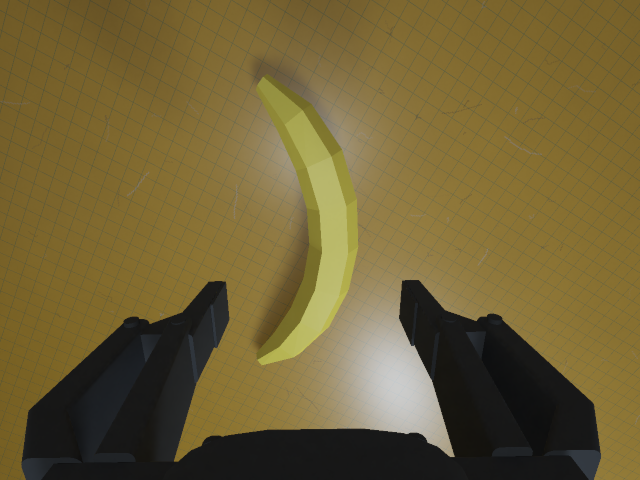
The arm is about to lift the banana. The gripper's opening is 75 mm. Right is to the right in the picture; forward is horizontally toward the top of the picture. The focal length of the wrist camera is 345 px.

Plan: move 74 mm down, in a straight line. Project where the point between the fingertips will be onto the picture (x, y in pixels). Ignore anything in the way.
(314, 245)

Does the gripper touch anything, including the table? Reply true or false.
false
